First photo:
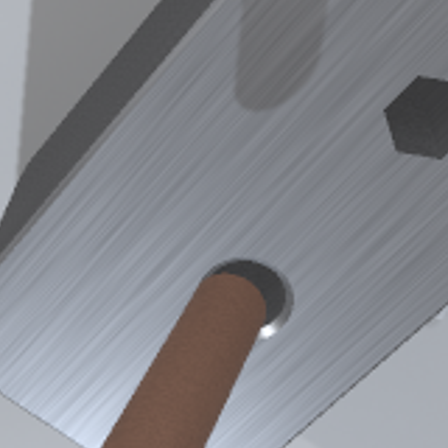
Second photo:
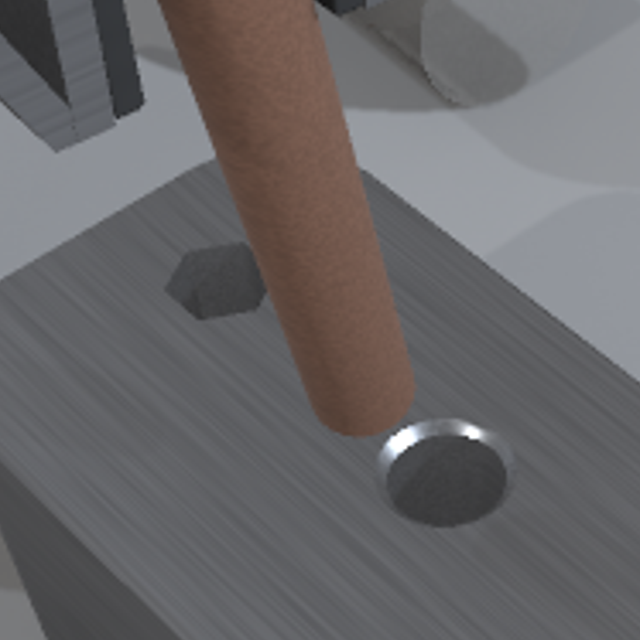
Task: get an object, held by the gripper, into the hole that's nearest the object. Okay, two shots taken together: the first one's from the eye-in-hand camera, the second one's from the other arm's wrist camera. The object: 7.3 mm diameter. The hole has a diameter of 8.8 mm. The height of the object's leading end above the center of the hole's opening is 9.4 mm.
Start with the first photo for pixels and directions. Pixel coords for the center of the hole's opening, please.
(244, 300)
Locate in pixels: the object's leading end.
(229, 306)
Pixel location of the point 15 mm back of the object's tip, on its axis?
(183, 392)
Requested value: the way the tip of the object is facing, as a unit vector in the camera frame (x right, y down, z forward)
[0.31, -0.49, 0.82]
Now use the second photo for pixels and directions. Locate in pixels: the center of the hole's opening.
(445, 471)
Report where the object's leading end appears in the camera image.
(362, 389)
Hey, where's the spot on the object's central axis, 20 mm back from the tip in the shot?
(305, 214)
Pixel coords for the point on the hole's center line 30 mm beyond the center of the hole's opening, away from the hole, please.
(410, 134)
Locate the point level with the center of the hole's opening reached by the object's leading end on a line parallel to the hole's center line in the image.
(376, 480)
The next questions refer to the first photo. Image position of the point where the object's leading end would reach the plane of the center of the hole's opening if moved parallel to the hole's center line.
(231, 259)
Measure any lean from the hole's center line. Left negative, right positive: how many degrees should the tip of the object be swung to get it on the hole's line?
-14°
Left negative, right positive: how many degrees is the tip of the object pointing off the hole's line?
14°
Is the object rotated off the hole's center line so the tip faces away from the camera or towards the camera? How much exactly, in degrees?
1 degree away
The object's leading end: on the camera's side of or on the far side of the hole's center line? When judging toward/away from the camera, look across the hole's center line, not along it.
camera's side
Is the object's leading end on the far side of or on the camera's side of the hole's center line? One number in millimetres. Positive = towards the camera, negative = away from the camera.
+4.9
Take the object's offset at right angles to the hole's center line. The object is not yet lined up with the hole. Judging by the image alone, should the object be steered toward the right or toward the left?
Toward the right
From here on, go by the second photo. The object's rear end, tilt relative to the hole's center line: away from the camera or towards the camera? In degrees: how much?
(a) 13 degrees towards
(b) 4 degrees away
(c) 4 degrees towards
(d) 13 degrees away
a
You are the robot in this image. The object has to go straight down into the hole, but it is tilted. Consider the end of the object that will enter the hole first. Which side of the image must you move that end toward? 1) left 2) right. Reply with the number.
1
